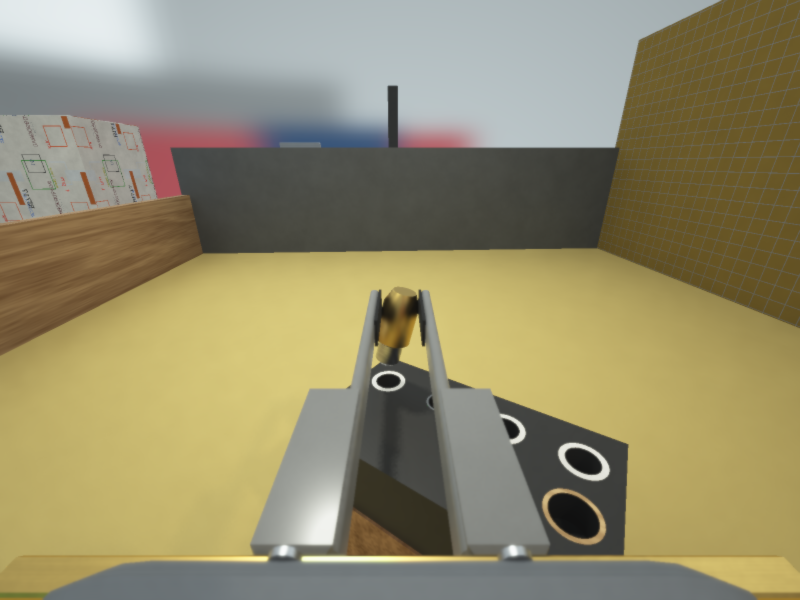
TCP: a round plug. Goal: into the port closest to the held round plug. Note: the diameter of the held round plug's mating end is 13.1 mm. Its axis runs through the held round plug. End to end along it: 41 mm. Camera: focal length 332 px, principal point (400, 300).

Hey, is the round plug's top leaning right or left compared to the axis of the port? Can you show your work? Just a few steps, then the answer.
Bottom at (386, 360)
30 mm back along its center line: (399, 311)
If it were straight, that would be at (385, 310)
The difference has a component of 13.9 px right
At about 1.95 px/mm, that's 13.9 / 1.95 = 7.1 mm
Its top leans asin(7.1 / 30) = 14° that way, so its bottom points left
Answer: right
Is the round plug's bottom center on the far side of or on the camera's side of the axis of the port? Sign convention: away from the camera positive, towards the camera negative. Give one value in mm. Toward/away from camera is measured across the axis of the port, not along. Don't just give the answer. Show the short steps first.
Bottom at (386, 360), port at (388, 380)
Gap along the axis ≈ 13.2 mm
Pushed straight in, it lands at (387, 381)
Its miss has a component of 0.3 px towards the camera
Scale that way ≈ 1.08 px/mm
Offset = 0.3 / 1.08 = 0.3 mm
Answer: -0.3
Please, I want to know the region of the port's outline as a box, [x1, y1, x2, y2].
[376, 373, 400, 388]
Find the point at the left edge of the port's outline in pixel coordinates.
(376, 381)
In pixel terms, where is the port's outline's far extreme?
(388, 373)
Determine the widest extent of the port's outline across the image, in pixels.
25 px
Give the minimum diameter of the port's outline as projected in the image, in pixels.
15 px
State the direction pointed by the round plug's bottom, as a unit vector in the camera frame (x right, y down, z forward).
[-0.24, 0.91, 0.35]
